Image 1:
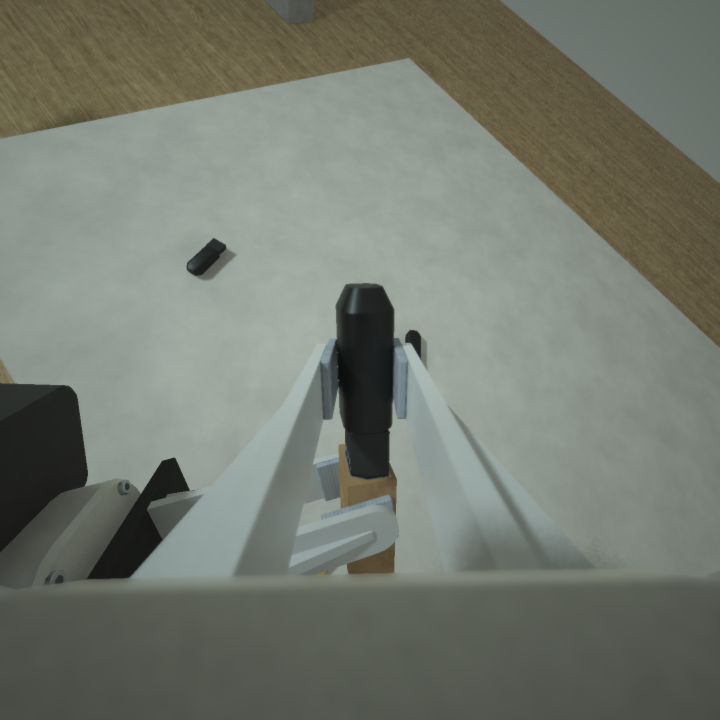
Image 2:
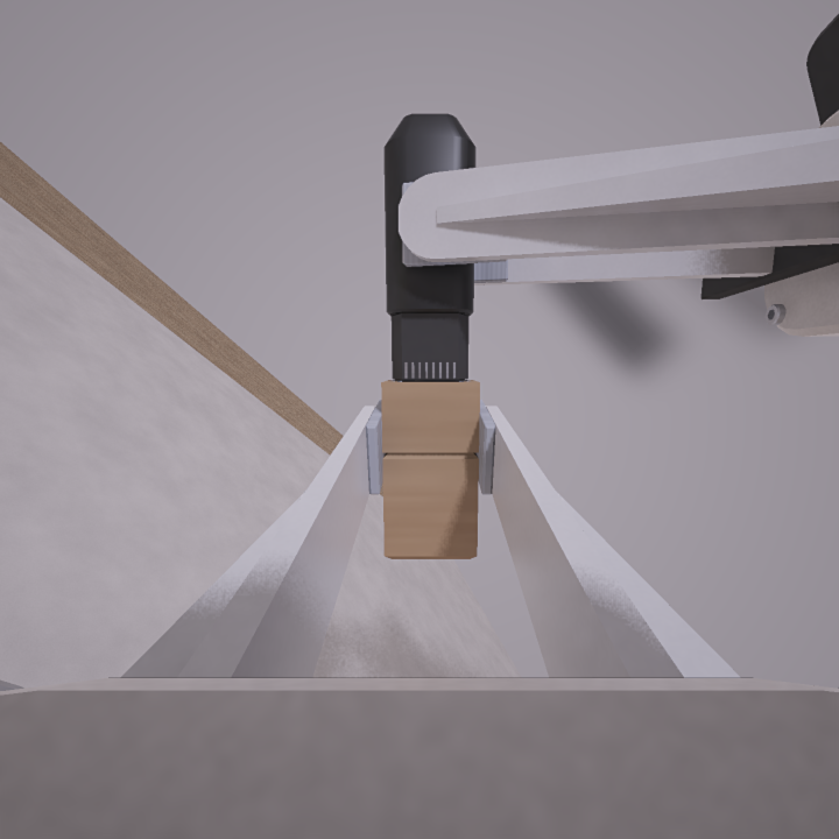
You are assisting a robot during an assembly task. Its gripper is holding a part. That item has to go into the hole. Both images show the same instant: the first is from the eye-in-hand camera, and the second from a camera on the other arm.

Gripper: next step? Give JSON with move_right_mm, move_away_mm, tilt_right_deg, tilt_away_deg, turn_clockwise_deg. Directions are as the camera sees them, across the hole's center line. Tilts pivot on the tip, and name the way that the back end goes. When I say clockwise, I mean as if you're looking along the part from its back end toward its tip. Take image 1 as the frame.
{"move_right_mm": 0.0, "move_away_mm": -0.1, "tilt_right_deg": 0, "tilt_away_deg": 0, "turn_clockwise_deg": 0}
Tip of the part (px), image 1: (365, 459)
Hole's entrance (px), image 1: (365, 460)
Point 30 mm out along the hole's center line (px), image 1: (364, 376)
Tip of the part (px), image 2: (430, 379)
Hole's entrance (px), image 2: (430, 381)
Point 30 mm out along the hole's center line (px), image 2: (430, 252)
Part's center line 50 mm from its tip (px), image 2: (429, 158)
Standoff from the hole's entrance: 0.0004 m
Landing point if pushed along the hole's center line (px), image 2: (430, 381)
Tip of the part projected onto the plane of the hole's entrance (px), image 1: (365, 460)
